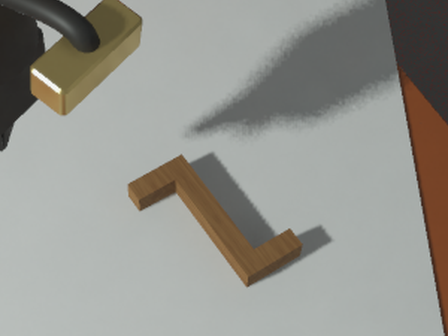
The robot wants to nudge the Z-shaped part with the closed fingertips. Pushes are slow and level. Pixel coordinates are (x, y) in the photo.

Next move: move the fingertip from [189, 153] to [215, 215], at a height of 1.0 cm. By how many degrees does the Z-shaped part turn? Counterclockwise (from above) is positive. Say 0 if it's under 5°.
12
